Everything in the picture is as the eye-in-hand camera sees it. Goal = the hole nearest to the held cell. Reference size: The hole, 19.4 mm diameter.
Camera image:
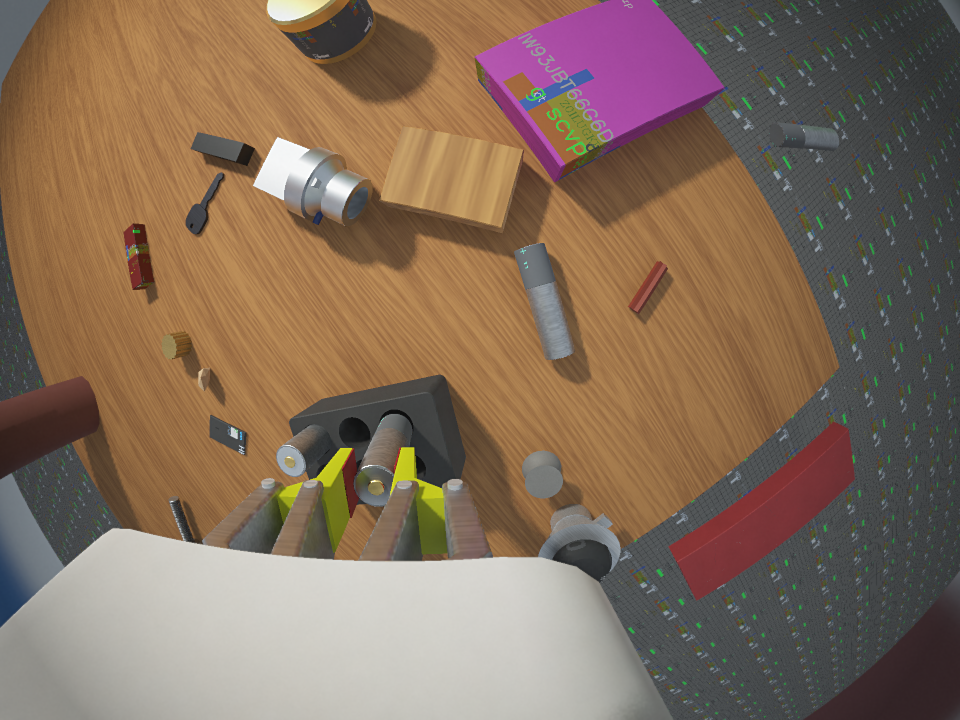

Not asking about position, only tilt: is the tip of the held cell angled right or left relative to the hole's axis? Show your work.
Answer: Tip at (395, 429)
50 mm back along its center line: (381, 470)
If it were straight, that would be at (363, 470)
The difference has a component of 18.1 px right
At about 2.25 px/mm, that's 18.1 / 2.25 = 8.0 mm
Its back end leans asin(8.0 / 50) = 9° that way, so its tip points left
Final answer: Left
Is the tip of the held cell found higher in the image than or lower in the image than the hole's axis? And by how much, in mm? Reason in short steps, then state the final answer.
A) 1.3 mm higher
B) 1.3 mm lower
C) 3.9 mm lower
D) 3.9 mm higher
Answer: Tip at (395, 429), hole at (396, 426)
Gap along the axis ≈ 1.8 mm
Pushed straight in, it lands at (396, 428)
Its miss has a component of 2.2 px down in the image
Scale that way ≈ 1.74 px/mm
Offset = 2.2 / 1.74 = 1.3 mm
Final answer: B
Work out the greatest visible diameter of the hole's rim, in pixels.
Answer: 36 px
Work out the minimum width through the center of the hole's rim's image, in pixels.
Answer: 32 px
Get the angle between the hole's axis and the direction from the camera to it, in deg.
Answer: 26°
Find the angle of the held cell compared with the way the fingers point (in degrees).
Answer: 0°
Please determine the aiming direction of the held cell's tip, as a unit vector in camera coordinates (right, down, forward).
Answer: [-0.09, -0.17, 0.98]
